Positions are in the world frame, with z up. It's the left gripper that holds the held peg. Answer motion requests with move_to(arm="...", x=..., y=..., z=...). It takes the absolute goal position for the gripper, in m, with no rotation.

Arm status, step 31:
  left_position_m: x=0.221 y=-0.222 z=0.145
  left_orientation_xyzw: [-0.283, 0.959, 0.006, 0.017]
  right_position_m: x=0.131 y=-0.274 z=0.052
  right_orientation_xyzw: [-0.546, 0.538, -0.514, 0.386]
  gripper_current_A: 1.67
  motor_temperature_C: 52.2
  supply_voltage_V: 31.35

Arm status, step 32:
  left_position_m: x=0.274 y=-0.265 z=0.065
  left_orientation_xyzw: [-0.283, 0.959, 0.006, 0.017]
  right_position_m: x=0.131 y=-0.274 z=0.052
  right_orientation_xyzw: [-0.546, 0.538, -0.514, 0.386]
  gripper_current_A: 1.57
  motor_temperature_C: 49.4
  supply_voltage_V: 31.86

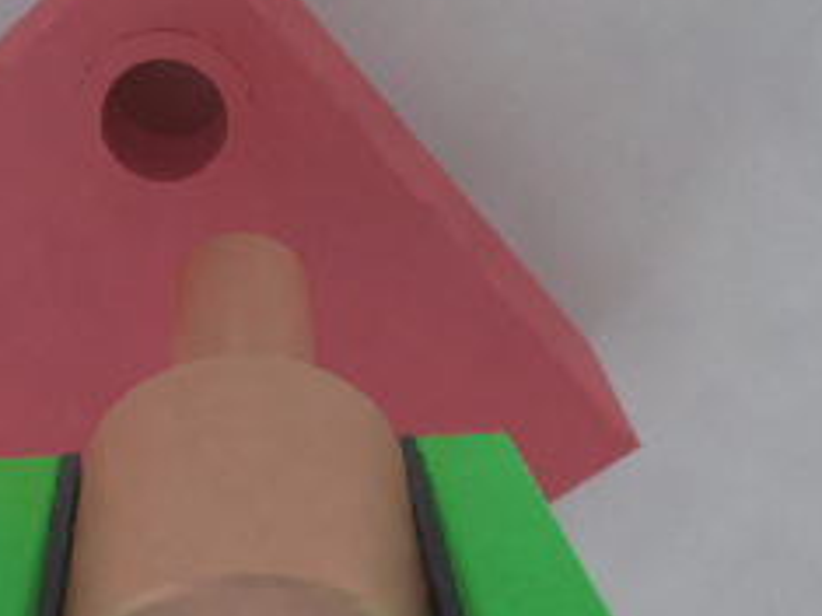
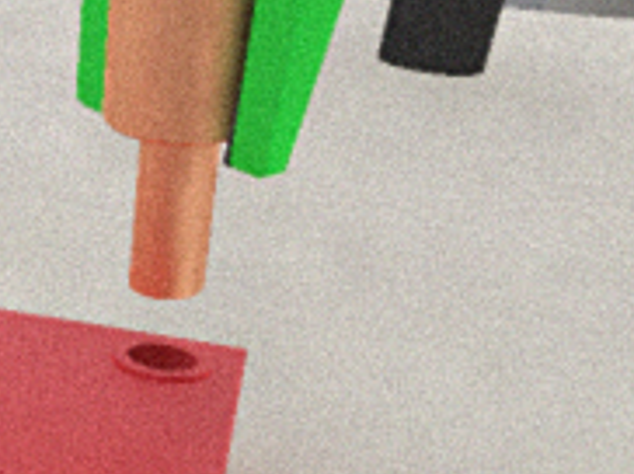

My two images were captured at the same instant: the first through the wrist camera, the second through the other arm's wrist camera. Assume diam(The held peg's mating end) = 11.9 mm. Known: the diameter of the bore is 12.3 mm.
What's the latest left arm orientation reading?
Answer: [-0.283, 0.959, 0.006, 0.017]

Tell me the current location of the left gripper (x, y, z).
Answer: x=0.274 y=-0.265 z=0.065
